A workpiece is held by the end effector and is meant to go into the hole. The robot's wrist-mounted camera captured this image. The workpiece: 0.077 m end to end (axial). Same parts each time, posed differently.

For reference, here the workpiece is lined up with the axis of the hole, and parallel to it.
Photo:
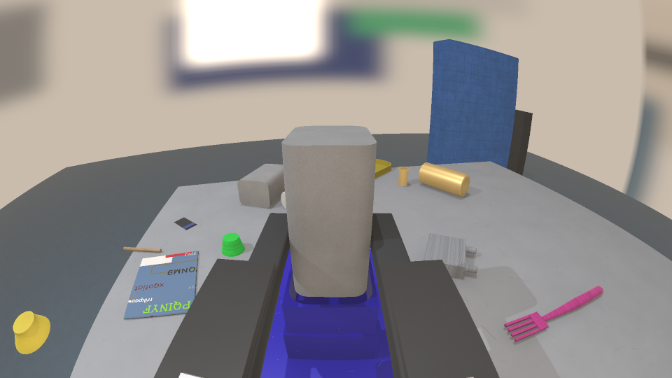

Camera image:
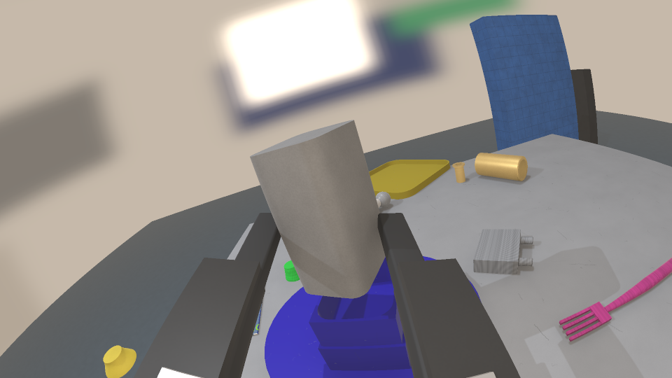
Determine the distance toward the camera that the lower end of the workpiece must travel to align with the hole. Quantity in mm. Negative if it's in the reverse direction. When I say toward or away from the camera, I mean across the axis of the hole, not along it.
-4
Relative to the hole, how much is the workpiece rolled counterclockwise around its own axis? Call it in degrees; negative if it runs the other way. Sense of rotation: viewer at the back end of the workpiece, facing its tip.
-13
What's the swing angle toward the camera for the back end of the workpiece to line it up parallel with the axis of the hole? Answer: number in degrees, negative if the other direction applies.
0

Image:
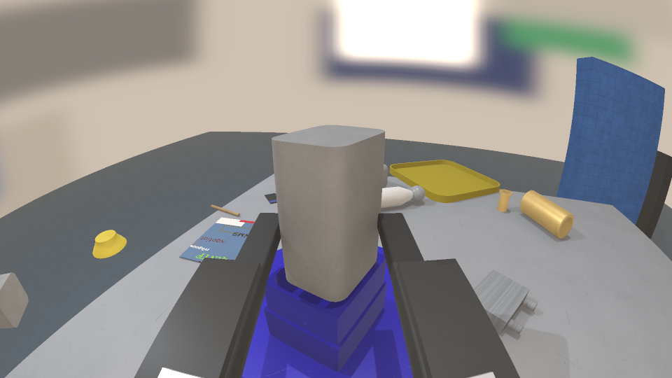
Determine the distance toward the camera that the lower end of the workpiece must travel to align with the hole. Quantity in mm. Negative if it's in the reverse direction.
1
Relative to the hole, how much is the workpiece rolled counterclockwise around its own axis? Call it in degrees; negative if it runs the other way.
0
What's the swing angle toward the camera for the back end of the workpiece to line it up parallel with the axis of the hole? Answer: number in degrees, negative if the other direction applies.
0

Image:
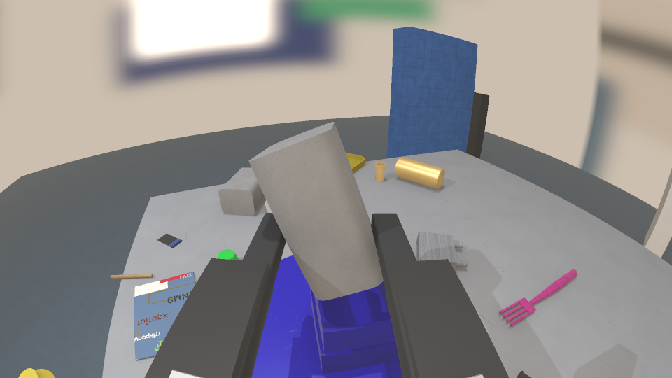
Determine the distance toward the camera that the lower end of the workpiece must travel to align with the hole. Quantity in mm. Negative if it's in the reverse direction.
-1
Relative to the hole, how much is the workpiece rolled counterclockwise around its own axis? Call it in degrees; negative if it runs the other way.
-10
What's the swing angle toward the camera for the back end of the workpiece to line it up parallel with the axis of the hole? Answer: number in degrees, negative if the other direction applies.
5
